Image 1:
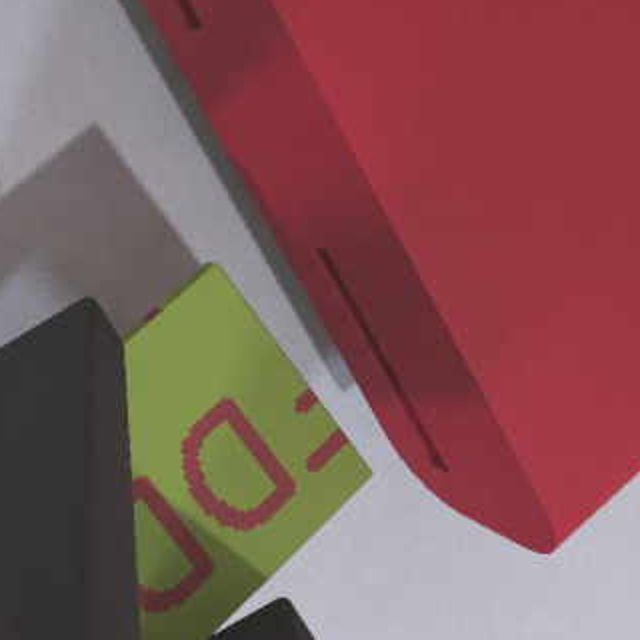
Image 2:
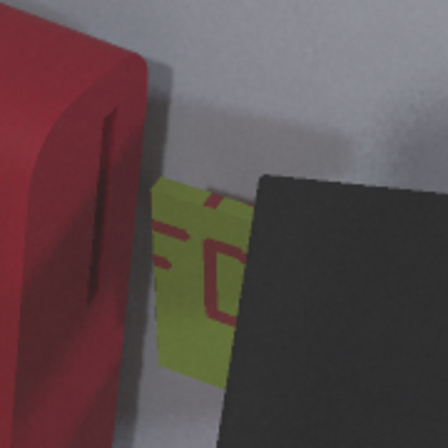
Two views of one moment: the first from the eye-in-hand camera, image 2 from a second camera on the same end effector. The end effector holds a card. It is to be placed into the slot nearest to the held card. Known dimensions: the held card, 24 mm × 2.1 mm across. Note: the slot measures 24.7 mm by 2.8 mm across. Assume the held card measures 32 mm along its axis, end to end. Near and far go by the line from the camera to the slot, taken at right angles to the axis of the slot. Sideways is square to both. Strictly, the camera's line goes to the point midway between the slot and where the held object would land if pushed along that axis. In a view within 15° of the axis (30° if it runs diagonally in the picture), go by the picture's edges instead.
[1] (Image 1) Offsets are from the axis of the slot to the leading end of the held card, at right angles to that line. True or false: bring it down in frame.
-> True

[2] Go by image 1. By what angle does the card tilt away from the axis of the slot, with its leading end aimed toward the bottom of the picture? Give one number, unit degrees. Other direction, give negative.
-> -4

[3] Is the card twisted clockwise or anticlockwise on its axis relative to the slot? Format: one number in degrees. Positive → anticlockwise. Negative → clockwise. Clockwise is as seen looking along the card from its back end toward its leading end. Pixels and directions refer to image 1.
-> 5

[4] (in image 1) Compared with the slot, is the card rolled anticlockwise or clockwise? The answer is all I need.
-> Anticlockwise

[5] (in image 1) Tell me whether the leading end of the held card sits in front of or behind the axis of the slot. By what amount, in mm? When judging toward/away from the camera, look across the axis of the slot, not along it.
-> 2 mm in front

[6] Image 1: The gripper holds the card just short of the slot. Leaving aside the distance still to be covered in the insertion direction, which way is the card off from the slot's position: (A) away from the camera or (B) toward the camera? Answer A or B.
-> B
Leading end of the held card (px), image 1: (292, 367)
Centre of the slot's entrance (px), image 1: (380, 361)
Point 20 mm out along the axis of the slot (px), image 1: (209, 500)
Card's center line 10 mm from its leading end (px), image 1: (209, 445)
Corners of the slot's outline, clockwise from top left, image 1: (310, 246), (326, 250), (449, 473), (431, 464)
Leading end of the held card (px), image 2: (158, 272)
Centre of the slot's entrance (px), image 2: (101, 209)
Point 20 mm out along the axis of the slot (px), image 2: (266, 277)
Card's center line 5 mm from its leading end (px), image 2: (199, 286)
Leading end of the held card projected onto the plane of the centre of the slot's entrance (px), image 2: (98, 246)
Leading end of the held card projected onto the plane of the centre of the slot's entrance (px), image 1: (356, 317)

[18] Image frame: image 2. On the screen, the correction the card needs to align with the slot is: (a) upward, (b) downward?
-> (a) upward

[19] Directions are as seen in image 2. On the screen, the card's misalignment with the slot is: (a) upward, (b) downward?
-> (b) downward
